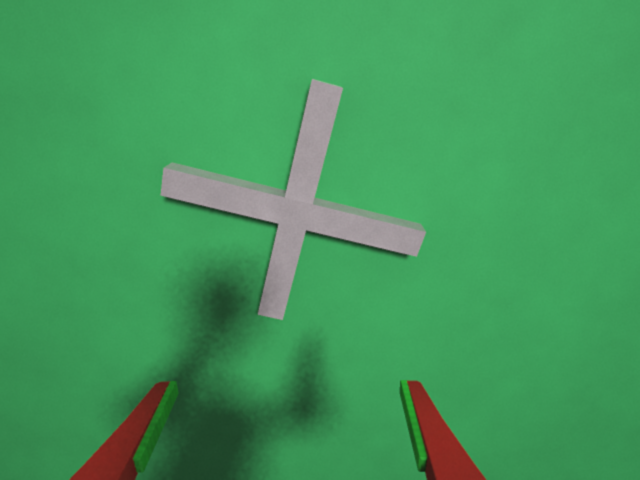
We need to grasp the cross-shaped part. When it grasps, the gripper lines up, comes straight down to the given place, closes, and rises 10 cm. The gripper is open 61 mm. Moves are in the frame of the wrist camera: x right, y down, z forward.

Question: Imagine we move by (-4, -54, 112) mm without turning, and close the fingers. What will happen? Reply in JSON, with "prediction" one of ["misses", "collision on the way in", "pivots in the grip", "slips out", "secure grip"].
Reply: {"prediction": "collision on the way in"}

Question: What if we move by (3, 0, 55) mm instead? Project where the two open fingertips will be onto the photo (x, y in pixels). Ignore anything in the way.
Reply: (233, 338) and (381, 337)

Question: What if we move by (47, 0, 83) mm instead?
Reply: (336, 324) and (463, 323)

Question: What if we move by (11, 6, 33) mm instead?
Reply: (240, 370) and (411, 369)

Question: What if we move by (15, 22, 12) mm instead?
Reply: (241, 443) and (442, 443)

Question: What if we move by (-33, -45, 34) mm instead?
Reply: (118, 227) and (288, 225)

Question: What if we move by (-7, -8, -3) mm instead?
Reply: (146, 362) and (374, 361)

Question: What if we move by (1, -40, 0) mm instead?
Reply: (180, 240) and (401, 239)

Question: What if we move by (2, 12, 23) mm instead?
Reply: (209, 397) and (392, 397)
